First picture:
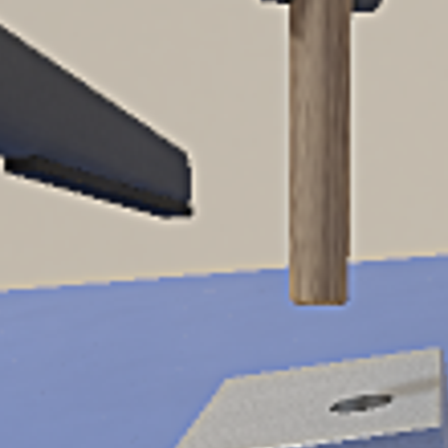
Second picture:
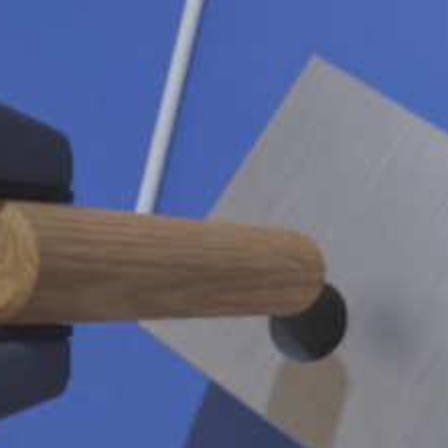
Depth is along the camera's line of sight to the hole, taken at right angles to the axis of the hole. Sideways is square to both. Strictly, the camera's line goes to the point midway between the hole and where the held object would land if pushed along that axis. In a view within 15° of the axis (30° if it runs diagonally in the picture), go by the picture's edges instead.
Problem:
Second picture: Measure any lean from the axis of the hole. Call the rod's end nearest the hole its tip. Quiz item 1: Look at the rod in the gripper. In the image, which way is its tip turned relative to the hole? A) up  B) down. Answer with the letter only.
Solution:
A
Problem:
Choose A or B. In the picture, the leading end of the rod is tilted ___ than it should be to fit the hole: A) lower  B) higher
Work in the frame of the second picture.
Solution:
B
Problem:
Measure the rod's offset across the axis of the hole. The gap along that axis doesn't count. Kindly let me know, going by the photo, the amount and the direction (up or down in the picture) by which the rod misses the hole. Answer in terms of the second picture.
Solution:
Up, 6 mm
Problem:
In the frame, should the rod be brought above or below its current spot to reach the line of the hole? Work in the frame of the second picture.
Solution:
Below
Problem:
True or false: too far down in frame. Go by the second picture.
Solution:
False
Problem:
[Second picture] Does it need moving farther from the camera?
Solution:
Yes.
